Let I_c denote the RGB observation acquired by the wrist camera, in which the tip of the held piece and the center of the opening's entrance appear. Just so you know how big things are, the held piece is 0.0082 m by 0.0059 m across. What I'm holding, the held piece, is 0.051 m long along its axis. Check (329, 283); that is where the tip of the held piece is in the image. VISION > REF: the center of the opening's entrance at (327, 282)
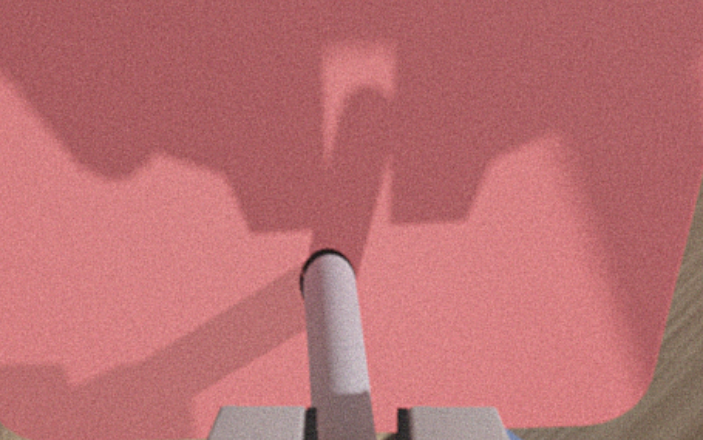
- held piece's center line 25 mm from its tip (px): (343, 430)
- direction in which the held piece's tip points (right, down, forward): [-0.04, -0.67, 0.74]
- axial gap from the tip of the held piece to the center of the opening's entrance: 0.3 mm
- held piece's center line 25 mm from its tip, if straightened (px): (339, 421)
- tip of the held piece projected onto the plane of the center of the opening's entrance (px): (329, 282)
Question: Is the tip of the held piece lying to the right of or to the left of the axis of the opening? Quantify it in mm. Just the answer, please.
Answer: right, 0.2 mm
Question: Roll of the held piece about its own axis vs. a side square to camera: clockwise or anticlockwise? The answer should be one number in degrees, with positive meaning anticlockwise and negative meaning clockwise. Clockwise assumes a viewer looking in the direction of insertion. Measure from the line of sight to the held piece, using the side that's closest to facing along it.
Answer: -4
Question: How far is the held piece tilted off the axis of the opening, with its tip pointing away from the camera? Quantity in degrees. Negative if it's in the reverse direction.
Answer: -3
